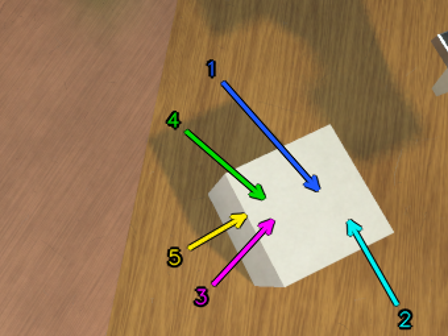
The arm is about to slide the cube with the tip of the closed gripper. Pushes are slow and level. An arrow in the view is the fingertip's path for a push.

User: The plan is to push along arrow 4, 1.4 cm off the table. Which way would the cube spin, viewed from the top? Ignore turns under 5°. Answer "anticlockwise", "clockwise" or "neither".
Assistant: neither
